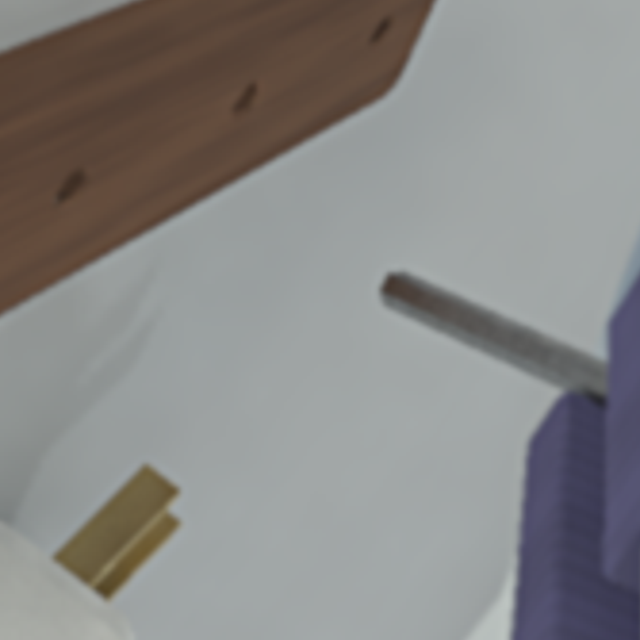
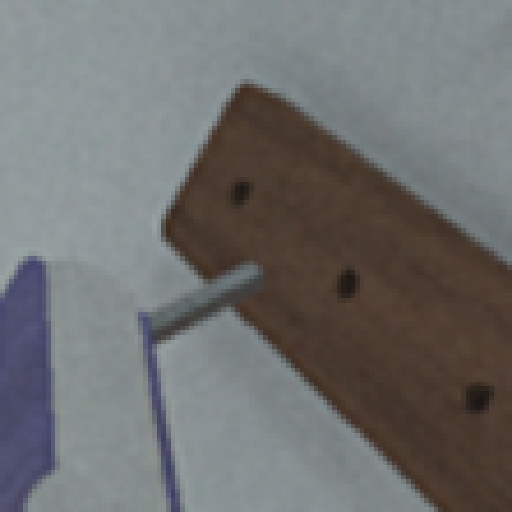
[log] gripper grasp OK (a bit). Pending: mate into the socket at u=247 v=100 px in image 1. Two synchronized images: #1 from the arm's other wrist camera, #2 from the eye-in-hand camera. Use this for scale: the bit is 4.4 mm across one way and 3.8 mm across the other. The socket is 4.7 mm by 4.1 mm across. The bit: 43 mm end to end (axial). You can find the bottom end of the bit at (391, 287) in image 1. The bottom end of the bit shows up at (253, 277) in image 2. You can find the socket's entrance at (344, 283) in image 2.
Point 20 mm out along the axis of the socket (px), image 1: (386, 203)
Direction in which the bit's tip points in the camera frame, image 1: [-0.77, -0.34, 0.53]
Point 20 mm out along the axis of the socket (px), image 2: (249, 253)
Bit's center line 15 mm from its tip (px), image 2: (172, 319)
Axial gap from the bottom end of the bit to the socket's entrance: 28.1 mm
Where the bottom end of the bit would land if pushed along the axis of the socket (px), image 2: (391, 319)
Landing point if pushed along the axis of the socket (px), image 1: (187, 134)
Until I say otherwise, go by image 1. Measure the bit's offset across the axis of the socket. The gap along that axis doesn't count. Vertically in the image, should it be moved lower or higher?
Higher
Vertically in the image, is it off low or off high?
Low
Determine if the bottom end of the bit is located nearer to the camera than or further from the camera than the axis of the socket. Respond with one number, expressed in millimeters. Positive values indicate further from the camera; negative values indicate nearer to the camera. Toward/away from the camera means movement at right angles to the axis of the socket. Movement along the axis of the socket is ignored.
-8.0
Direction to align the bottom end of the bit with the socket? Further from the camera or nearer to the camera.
Further
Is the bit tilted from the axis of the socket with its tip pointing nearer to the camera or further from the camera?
Further
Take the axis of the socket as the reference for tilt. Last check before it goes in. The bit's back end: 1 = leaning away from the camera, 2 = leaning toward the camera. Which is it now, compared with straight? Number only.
2
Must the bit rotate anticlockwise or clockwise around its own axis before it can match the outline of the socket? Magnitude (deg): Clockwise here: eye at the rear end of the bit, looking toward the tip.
Unclear from this view: probably between 1° clockwise and 37° anticlockwise. A closer look or another angle would help.
